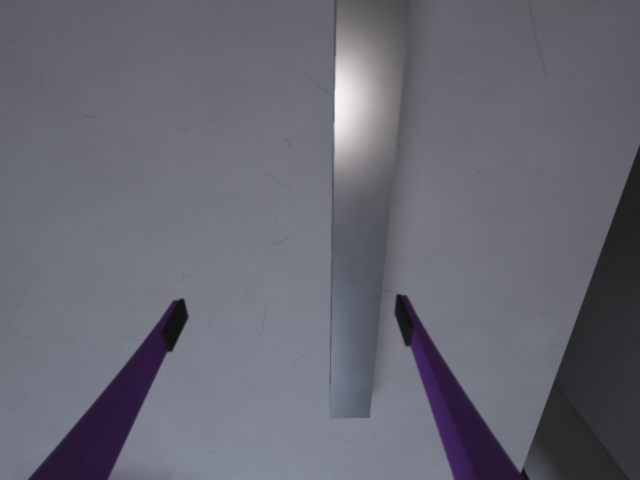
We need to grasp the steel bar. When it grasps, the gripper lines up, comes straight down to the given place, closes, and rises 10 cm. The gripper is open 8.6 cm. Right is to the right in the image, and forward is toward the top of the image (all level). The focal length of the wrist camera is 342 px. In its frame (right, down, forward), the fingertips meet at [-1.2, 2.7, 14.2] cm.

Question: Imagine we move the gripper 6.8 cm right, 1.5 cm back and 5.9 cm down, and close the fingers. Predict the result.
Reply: A finger hits the steel bar on the way in.

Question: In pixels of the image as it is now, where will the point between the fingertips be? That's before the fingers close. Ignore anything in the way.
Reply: [413, 260]
